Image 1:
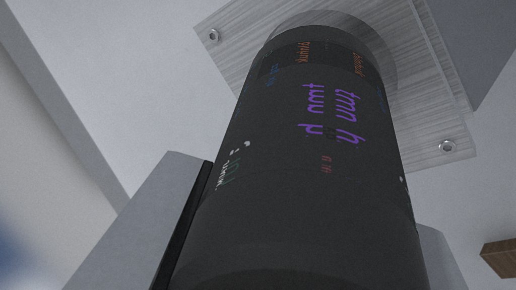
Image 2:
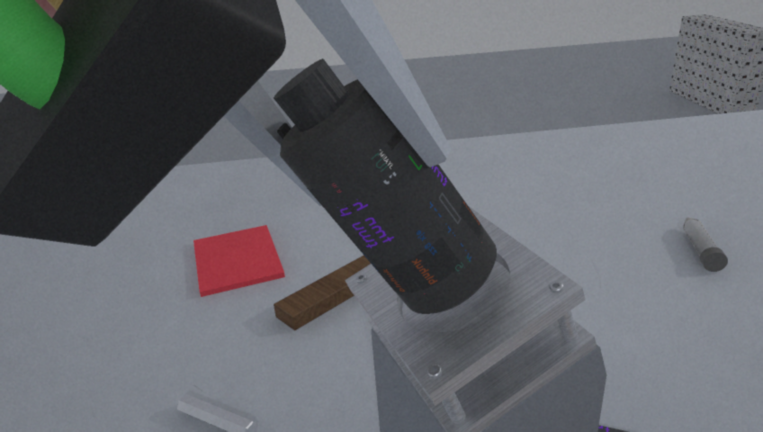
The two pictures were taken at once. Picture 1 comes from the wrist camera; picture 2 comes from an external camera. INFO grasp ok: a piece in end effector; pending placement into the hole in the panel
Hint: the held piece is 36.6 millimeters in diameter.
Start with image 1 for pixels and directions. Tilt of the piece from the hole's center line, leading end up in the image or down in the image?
up
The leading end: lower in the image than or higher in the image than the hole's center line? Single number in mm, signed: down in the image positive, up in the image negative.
-0.4
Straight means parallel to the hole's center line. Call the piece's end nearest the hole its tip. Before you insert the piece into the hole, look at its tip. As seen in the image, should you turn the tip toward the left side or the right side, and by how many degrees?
The right side, 15 degrees
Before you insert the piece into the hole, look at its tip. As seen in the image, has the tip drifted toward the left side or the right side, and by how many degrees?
The left side, 15 degrees
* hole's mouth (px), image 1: x=322, y=83
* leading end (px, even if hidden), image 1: x=313, y=86
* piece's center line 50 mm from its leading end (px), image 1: x=302, y=222
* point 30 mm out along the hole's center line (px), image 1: x=286, y=132
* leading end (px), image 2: x=452, y=276
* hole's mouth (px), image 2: x=452, y=285
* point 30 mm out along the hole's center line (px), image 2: x=424, y=220
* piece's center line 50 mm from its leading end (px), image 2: x=366, y=166
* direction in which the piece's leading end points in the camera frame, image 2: [0.57, 0.72, 0.39]
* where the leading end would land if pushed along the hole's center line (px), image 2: x=456, y=285
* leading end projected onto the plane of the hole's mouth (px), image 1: x=317, y=80
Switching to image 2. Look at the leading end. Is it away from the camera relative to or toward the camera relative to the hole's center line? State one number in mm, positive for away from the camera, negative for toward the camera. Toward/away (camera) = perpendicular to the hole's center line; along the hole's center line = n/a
-0.8
